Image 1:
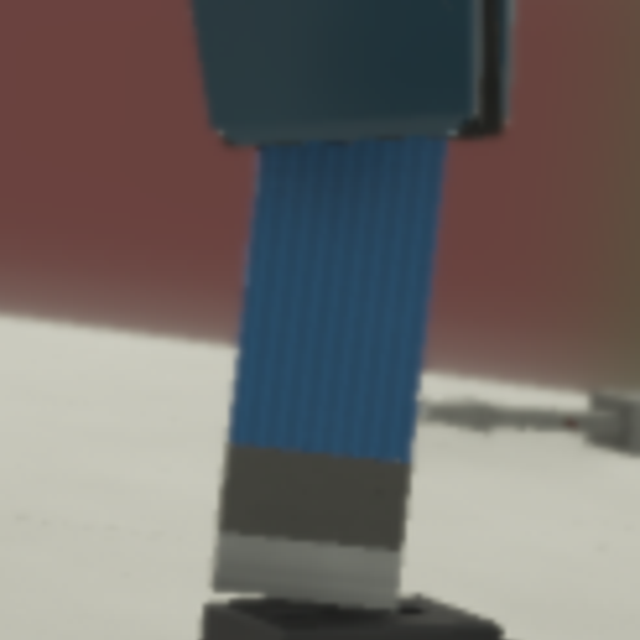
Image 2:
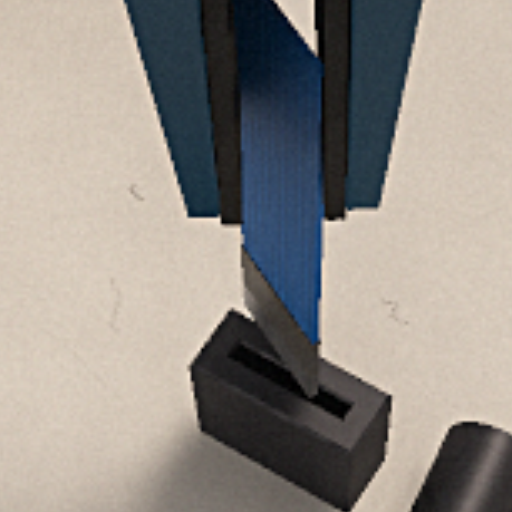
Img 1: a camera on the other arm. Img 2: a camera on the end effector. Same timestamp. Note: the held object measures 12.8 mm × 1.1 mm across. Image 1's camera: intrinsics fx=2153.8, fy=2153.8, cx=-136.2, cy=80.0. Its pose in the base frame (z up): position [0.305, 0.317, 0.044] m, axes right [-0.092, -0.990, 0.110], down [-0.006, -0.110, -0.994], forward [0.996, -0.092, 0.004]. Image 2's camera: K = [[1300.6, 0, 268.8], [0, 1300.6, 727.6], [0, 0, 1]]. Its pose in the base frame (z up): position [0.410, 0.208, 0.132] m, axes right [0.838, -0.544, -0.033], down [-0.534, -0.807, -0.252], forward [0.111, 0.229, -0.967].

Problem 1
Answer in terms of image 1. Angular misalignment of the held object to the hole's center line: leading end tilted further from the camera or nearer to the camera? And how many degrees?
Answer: nearer, 1 deg
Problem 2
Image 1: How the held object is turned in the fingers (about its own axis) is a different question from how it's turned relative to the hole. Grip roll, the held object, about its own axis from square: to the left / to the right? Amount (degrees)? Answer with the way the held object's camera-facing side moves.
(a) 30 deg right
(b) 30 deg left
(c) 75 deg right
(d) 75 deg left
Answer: a
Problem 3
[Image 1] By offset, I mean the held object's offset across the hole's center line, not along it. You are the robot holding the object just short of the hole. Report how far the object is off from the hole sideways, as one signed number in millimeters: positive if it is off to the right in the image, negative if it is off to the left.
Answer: -3.5 mm
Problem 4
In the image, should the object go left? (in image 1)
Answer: No
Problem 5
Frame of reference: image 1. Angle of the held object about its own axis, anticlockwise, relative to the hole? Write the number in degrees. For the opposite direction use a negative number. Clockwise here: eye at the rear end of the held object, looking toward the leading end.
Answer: -26
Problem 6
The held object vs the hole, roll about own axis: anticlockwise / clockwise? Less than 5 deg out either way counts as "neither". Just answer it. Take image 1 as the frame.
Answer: clockwise
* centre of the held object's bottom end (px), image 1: (302, 599)
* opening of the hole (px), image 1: (355, 610)
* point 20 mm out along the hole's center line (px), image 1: (388, 315)
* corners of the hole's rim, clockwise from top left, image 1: (269, 609), (419, 605), (438, 612), (287, 617)
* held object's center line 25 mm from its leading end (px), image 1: (343, 232)
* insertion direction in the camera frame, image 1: [-0.11, 0.99, 0.00]
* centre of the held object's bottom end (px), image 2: (280, 348)
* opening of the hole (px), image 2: (290, 379)
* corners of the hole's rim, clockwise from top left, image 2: (239, 341), (351, 403), (341, 417), (229, 355)
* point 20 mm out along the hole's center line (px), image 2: (286, 262)
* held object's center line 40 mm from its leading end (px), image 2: (277, 54)
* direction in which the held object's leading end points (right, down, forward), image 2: [0.01, 0.25, 0.97]
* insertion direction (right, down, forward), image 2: [0.03, 0.25, 0.97]
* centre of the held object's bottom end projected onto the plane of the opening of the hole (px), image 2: (280, 349)
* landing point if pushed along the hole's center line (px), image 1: (302, 602)
